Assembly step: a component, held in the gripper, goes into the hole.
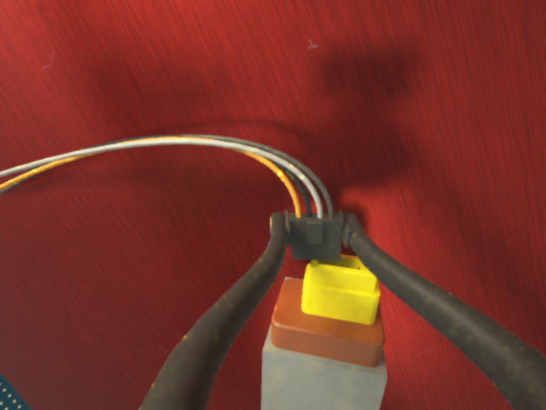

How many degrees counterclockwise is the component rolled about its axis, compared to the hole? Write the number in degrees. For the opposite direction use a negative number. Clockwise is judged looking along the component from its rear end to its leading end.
1
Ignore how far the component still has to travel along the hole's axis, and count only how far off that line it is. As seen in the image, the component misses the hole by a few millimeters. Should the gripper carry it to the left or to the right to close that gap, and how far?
To the right, 11.2 mm
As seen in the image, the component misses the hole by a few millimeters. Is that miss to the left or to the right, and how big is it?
To the left, 11.2 mm
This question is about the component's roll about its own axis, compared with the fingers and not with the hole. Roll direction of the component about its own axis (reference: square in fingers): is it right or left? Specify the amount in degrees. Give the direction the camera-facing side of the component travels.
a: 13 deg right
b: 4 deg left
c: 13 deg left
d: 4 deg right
c
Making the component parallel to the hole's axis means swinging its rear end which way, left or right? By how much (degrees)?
right, 6 deg
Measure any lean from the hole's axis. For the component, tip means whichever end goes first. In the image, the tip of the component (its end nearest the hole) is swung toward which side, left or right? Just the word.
right
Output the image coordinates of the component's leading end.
[316, 255]
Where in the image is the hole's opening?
[343, 262]
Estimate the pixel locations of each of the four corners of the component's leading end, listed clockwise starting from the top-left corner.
[293, 250], [340, 252], [340, 261], [291, 259]
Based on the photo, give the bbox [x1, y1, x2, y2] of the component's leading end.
[291, 250, 340, 261]
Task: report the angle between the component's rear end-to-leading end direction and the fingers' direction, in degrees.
92 deg
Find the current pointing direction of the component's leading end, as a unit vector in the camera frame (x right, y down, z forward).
[0.08, 0.92, 0.39]
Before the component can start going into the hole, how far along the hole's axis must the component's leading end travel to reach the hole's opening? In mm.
1.5 mm
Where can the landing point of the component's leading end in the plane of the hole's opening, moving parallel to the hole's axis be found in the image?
[315, 258]
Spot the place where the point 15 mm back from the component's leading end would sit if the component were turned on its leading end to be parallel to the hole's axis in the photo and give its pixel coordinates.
[319, 223]
